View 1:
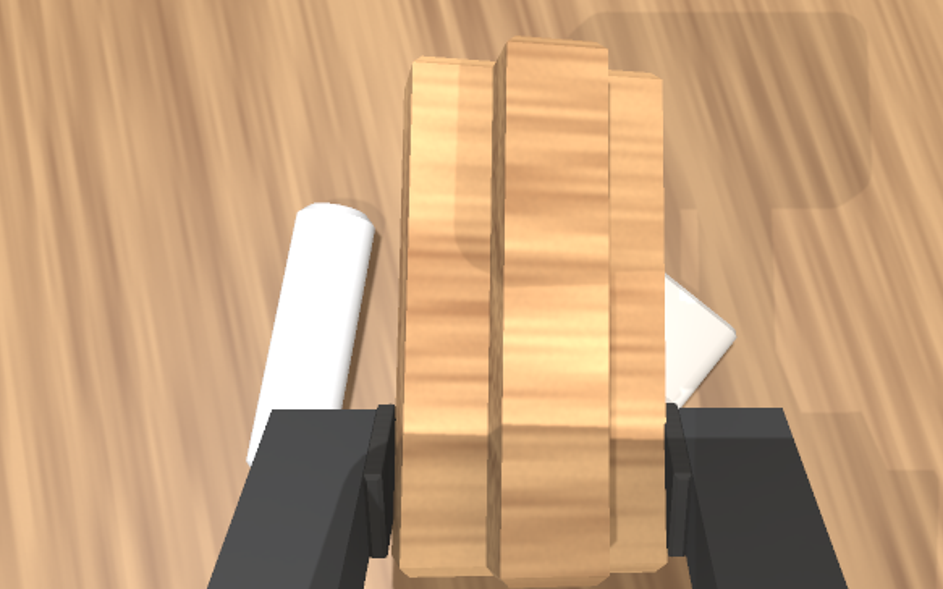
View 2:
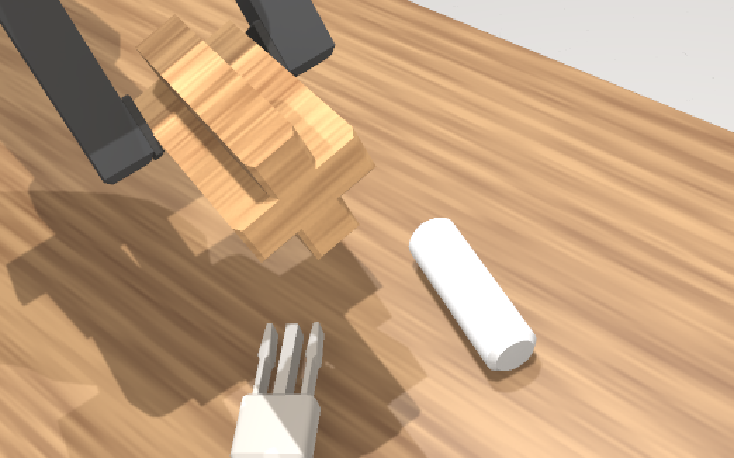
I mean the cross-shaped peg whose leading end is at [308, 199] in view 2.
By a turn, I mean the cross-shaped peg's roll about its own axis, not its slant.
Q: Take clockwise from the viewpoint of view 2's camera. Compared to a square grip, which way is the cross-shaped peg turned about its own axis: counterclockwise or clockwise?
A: counterclockwise

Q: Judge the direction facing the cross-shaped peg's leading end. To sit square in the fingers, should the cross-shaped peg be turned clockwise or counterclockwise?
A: clockwise

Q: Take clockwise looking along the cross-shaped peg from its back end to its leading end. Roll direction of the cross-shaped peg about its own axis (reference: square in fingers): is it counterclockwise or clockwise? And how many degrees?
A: clockwise, 11°

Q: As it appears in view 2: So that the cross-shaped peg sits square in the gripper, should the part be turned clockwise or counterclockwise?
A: clockwise

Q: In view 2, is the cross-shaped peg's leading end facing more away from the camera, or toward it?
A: toward
